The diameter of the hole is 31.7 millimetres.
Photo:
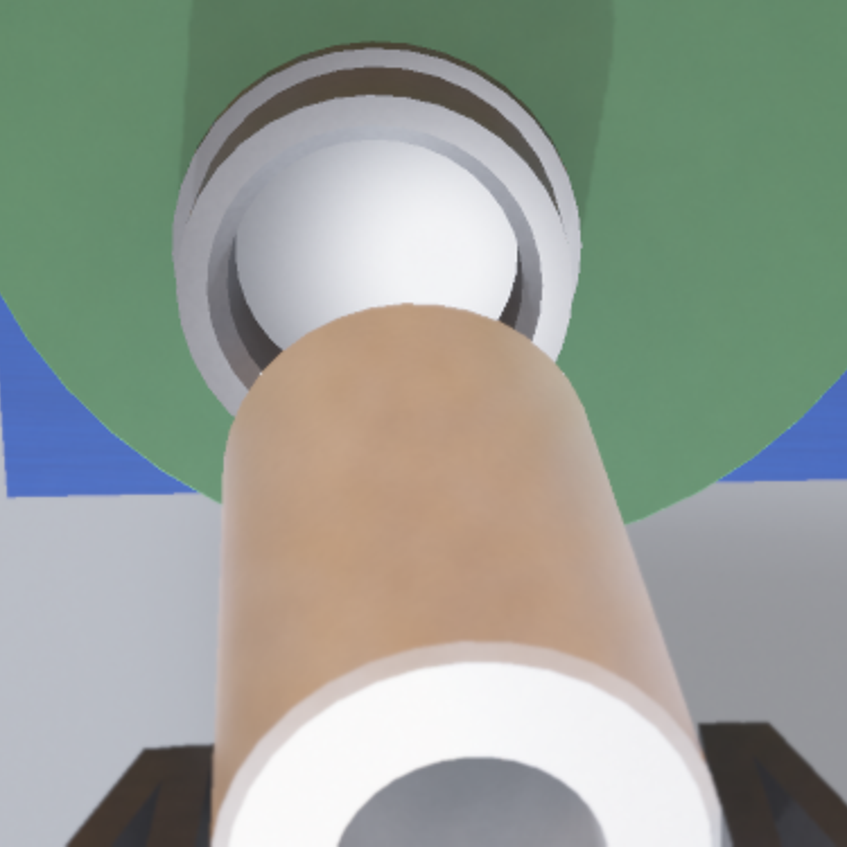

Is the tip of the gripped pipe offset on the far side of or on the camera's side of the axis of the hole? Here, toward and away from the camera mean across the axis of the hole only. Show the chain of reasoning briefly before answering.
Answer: Tip at [410, 476], hole at [374, 289]
Gap along the axis ≈ 59.1 mm
Pushed straight in, it lands at [409, 264]
Its miss has a component of 25.2 px towards the camera
Scale that way ≈ 9.01 px/mm
Offset = 25.2 / 9.01 = 2.8 mm
So: Camera's side
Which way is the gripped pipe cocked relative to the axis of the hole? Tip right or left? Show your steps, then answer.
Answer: Tip at [410, 476]
30 mm back along its center line: [439, 671]
If it were straight, that would be at [410, 646]
The difference has a component of 29.9 px right
At about 14.9 px/mm, that's 29.9 / 14.9 = 2.0 mm
Its tail end leans asin(2.0 / 30) = 4° that way, so its tip points left
So: Left
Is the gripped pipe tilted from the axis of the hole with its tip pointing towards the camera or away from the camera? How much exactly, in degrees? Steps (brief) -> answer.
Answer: Tip at [410, 476]
30 mm back along its center line: [439, 671]
If it were straight, that would be at [410, 646]
The difference has a component of 25.2 px away from the camera
At about 13.54 px/mm, that's 25.2 / 13.54 = 1.9 mm
Its tail end leans asin(1.9 / 30) = 4° that way, so its tip points towards the camera
So: 4° towards
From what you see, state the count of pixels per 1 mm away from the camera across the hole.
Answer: 9.0
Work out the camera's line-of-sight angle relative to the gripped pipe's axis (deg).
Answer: 26
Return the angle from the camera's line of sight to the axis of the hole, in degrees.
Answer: 17
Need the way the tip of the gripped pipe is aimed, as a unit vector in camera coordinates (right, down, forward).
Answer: [-0.08, -0.34, 0.94]
